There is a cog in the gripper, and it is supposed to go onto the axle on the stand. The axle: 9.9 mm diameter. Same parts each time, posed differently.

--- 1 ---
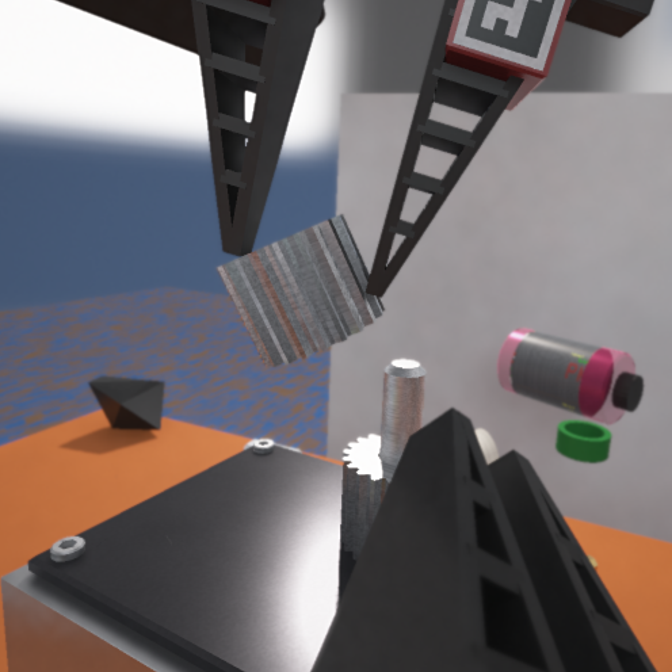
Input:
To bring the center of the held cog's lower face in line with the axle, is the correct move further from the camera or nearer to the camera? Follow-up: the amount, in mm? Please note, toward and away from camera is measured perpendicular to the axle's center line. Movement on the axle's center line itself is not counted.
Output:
further, 11.6 mm

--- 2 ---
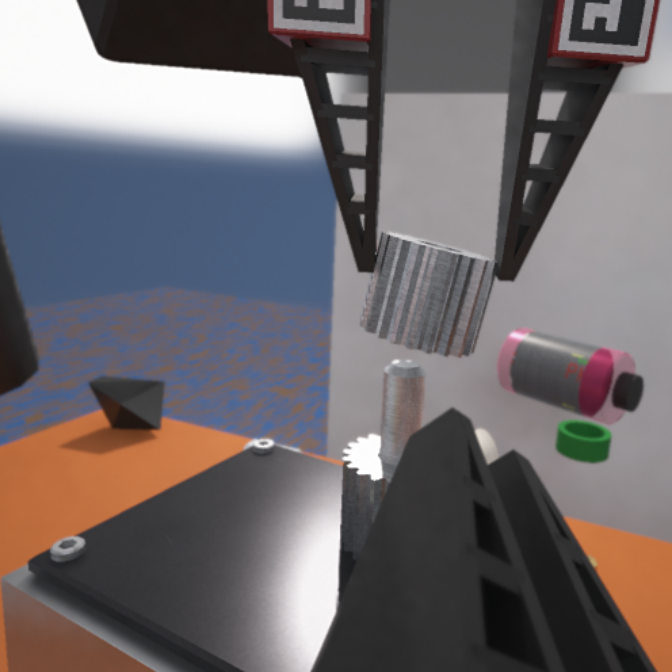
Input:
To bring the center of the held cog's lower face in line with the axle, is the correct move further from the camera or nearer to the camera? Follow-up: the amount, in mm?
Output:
further, 0.2 mm
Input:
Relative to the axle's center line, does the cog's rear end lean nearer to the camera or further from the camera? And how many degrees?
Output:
further, 1 degree

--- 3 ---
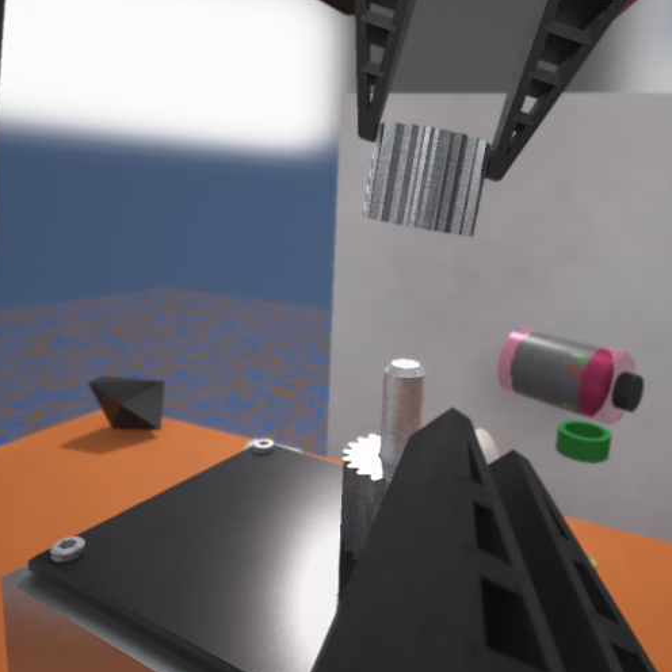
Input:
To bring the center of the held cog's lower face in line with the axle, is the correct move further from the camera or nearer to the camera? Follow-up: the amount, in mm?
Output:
nearer, 10.8 mm
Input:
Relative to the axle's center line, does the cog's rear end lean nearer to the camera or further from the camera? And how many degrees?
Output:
0 degrees

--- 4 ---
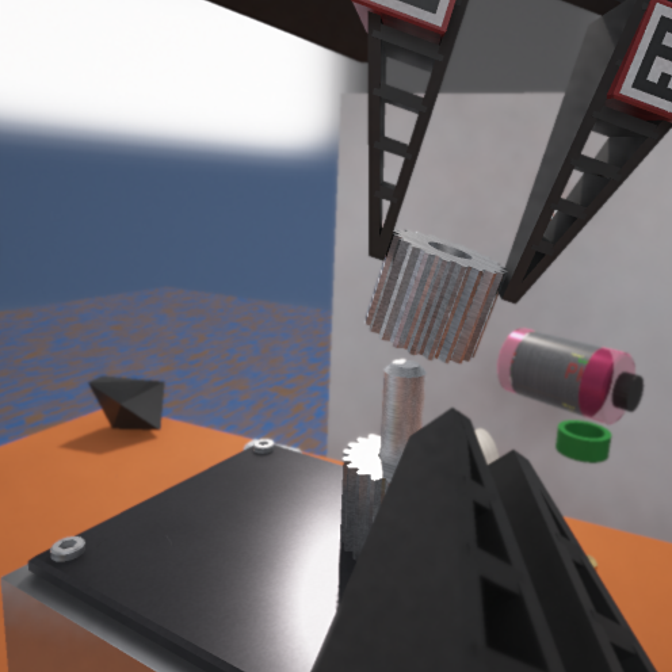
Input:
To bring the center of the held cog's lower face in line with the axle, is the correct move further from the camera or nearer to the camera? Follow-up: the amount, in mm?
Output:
nearer, 1.7 mm
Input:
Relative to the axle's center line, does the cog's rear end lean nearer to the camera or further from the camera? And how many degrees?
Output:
nearer, 6 degrees

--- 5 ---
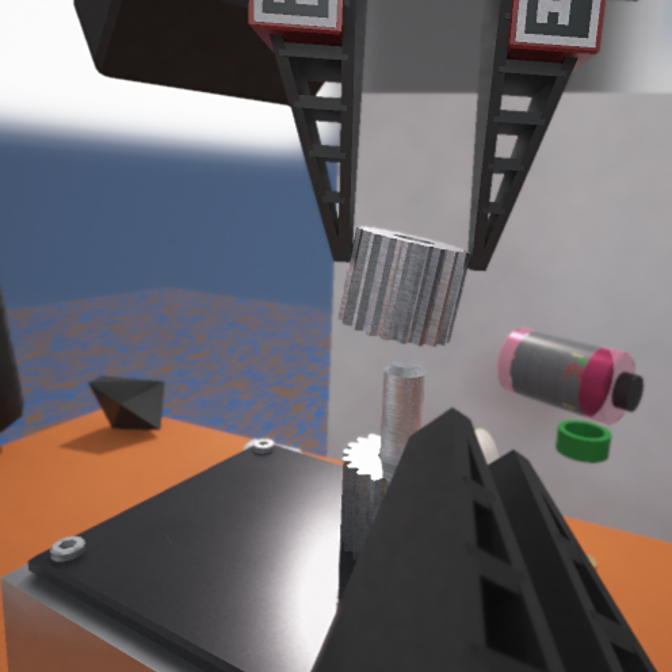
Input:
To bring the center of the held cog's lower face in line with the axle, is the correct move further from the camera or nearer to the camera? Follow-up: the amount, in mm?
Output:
nearer, 3.6 mm
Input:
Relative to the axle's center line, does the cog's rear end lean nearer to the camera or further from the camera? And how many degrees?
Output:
0 degrees
